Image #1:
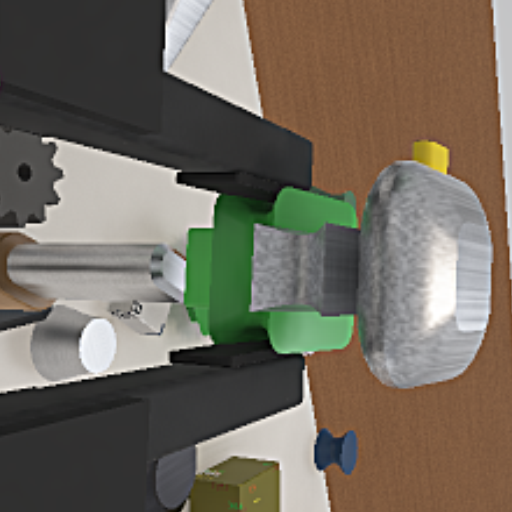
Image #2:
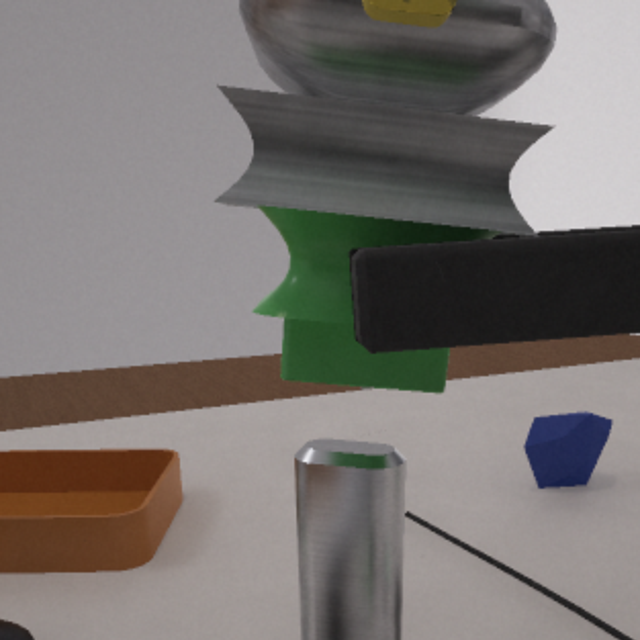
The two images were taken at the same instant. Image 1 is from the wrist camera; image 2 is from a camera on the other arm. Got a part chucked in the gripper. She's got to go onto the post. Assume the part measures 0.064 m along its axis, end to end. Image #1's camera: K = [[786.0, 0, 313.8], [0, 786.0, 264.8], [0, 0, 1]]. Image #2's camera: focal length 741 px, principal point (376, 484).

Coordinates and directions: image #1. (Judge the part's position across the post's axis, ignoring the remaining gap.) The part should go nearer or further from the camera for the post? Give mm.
Further, 2.1 mm.
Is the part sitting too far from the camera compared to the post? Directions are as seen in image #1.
No
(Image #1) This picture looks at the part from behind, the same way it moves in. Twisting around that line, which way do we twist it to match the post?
Clockwise.
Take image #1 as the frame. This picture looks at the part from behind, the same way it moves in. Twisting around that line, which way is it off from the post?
Counterclockwise.
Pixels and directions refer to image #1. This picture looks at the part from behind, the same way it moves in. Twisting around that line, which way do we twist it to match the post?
Clockwise.
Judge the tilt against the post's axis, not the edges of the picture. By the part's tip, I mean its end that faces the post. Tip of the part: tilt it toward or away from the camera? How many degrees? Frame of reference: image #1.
Toward, 5°
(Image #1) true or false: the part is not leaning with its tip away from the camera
false
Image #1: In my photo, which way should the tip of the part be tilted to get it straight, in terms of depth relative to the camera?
Toward the camera
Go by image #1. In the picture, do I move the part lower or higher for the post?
Move it lower in the picture.
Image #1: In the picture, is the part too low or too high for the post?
It's too high in the picture.
